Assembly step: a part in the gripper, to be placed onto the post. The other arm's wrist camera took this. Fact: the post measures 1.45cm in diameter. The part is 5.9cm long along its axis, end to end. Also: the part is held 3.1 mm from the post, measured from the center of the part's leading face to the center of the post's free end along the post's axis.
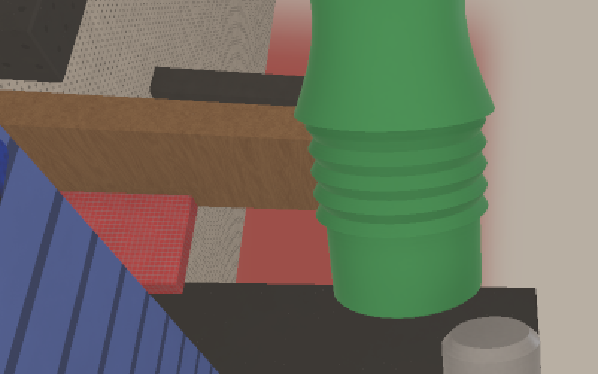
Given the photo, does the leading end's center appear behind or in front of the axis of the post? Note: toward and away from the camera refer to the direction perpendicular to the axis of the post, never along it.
Behind
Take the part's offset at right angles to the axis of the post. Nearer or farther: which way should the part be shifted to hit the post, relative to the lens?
Nearer
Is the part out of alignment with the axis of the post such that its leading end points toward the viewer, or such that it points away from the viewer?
Away
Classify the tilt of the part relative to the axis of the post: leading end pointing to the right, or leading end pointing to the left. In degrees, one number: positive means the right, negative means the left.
-1.0
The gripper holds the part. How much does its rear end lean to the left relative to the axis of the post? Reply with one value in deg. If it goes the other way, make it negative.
-1.0
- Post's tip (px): (490, 331)
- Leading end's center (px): (408, 284)
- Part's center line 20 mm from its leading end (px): (400, 166)
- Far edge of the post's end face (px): (487, 317)
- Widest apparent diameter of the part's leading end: 148 px
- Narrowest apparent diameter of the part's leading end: 64 px
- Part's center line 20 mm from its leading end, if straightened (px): (399, 163)
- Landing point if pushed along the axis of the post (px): (410, 301)
